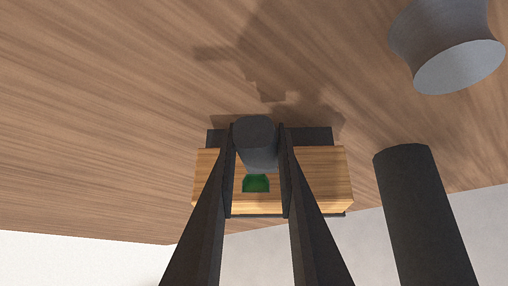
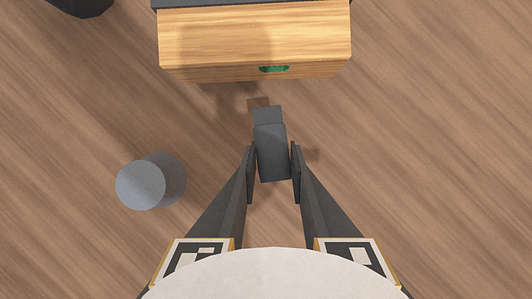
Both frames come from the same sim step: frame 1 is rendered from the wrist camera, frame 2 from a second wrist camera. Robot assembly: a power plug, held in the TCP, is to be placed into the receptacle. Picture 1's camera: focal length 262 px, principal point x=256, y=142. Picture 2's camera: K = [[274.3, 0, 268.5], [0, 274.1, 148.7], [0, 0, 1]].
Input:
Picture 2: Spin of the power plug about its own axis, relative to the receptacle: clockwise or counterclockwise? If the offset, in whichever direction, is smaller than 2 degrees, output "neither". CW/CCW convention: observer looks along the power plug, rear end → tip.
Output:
neither

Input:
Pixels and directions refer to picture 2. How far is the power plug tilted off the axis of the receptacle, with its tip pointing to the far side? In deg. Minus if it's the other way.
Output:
5

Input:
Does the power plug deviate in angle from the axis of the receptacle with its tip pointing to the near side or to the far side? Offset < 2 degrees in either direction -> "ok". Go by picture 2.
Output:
Far side

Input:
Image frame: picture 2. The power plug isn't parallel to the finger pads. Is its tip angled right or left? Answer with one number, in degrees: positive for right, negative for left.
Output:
-7

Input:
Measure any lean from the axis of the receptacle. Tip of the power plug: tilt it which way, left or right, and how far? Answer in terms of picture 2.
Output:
5° to the right

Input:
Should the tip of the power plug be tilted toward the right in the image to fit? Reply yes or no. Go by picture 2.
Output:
yes

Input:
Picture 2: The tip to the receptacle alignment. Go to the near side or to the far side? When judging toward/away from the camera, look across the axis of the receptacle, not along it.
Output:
Near side
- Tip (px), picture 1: x=263, y=163
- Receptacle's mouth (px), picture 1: x=255, y=182
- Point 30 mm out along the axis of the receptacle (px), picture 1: x=253, y=164
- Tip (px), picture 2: x=266, y=108
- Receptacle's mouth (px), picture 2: x=273, y=69
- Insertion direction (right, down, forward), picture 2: [-0.04, -1.00, -0.01]
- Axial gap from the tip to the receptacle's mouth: 22 mm
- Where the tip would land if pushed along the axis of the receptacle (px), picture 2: x=265, y=71
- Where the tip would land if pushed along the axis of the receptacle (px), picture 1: x=263, y=177

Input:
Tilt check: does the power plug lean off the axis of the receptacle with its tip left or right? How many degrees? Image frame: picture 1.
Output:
Right, 5 degrees
